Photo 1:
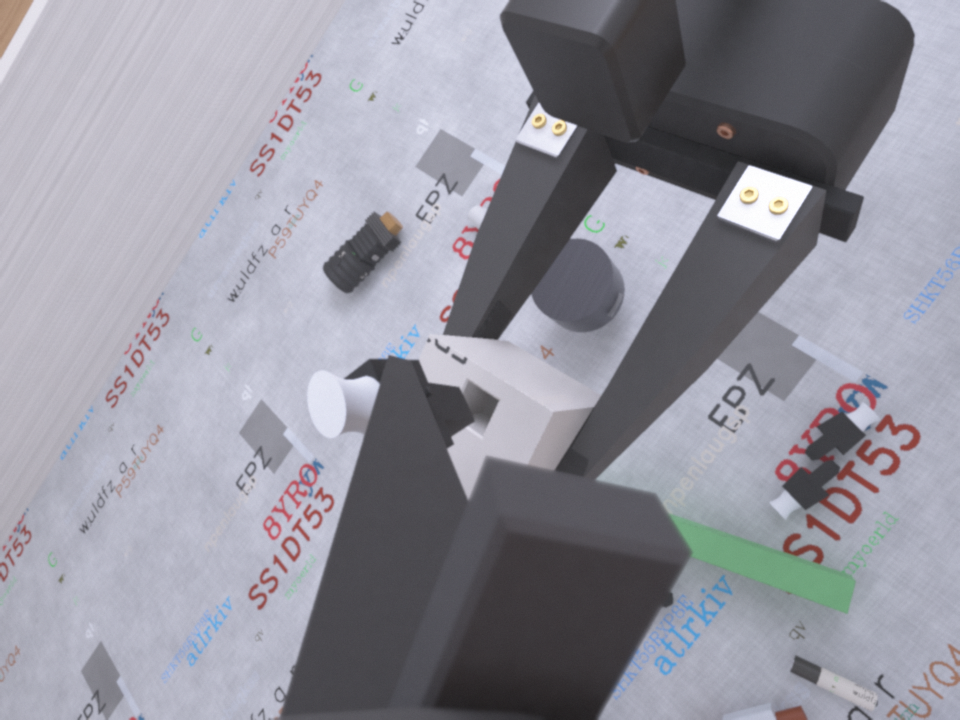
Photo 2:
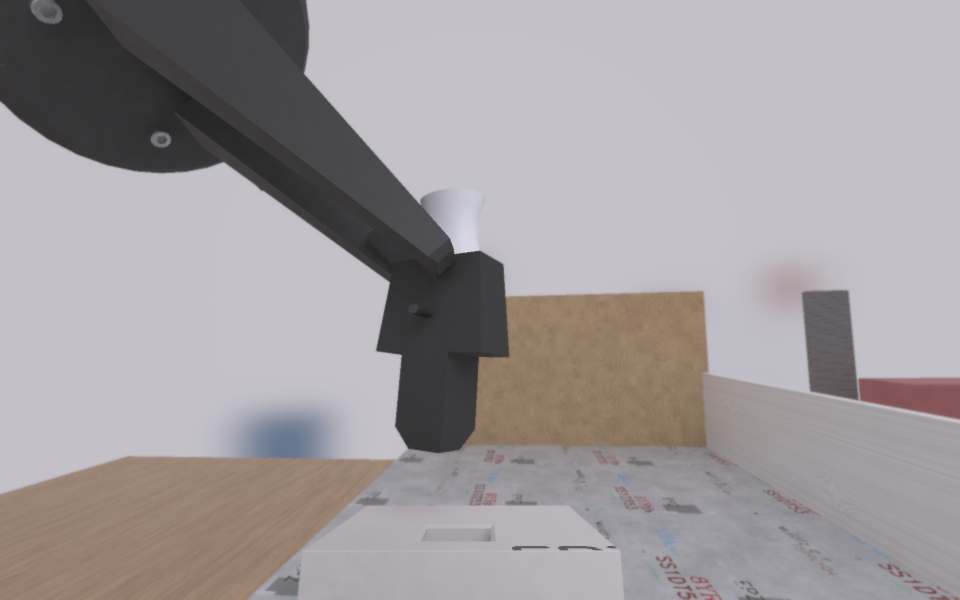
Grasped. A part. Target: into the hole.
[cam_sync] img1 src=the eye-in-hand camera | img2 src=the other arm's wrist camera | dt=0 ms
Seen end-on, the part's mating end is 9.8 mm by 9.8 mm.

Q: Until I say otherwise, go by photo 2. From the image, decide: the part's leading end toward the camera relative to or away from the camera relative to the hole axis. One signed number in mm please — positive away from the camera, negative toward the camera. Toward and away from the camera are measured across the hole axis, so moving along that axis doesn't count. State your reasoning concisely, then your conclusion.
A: Photo 2: tip at (434, 449), hole at (457, 532)
Photo 1: tip at (460, 414), hole at (474, 408)
Let g be the gap along the axis, d the offset away from photo 2's camera, and s the offset to the right in photo 2
s ≈ -4.1 mm
In photo 2 it looks 12.4 mm out along the axis: 0.98 g + 0.2 d + 0.01 s = 12.4
In photo 1 it looks 1.2 mm across the axis (down is positive): 0.87 d - 0.5 s = 1.2
Solving: g = 12.9 mm, d = -1.0 mm
Answer: -1.0
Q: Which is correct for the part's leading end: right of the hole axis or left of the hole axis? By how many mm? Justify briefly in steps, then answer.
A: Tip at (434, 449), hole at (457, 532)
Gap along the axis ≈ 12.9 mm
Pushed straight in, it lands at (431, 533)
Its miss has a component of 25.3 px left
Scale that way ≈ 6.17 px/mm
Offset = 25.3 / 6.17 = 4.1 mm
Answer: left, 4.1 mm
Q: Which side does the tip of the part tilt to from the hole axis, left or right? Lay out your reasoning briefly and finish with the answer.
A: Tip at (434, 449)
30 mm back along its center line: (446, 278)
If it were straight, that would be at (439, 281)
The difference has a component of 7.9 px right
At about 5.38 px/mm, that's 7.9 / 5.38 = 1.5 mm
Its back end leans asin(1.5 / 30) = 3° that way, so its tip points left
Answer: left
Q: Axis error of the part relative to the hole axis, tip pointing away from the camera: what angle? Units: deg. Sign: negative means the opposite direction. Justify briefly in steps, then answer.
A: Tip at (434, 449)
30 mm back along its center line: (446, 278)
If it were straight, that would be at (439, 281)
The difference has a component of 4.6 px toward the camera
At about 1.75 px/mm, that's 4.6 / 1.75 = 2.6 mm
Its back end leans asin(2.6 / 30) = 5° that way, so its tip points away from the camera
Answer: 5
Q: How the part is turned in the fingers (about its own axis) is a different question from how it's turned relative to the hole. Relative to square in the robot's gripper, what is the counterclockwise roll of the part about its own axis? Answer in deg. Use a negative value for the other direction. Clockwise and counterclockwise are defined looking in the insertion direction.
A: -30
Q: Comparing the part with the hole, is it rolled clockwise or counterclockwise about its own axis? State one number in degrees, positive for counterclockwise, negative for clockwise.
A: -31
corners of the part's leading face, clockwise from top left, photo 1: (446, 409), (464, 397), (474, 419), (455, 431)
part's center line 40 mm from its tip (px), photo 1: (346, 405)
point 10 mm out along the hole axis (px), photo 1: (453, 410)
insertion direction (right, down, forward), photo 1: [0.53, 0.02, 0.85]
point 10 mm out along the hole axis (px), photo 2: (458, 466)
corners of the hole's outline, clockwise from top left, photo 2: (427, 524), (490, 524), (492, 540), (418, 540)
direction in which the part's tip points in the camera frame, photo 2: [-0.05, 0.98, -0.20]
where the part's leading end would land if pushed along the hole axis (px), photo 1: (487, 411)
